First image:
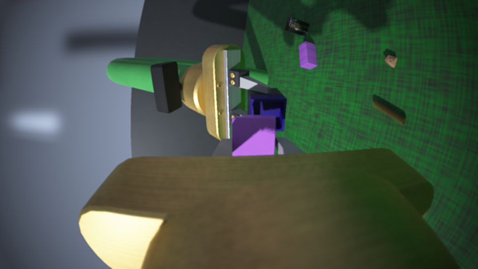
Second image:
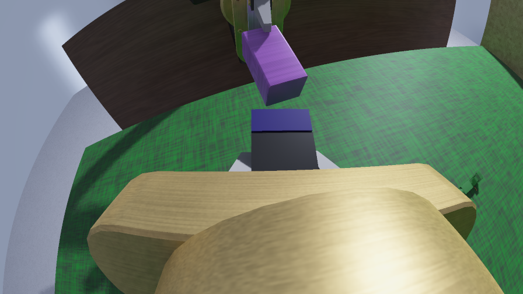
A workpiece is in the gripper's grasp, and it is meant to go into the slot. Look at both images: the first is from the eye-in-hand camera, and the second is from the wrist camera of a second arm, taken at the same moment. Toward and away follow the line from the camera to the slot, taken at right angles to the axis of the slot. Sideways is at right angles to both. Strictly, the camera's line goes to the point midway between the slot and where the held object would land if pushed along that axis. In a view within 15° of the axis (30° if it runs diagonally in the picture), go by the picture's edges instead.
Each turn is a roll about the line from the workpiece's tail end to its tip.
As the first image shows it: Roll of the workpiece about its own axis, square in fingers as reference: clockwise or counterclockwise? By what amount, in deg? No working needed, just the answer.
2° clockwise
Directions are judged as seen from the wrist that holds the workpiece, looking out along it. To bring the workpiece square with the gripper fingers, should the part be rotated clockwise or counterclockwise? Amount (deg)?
2° counterclockwise
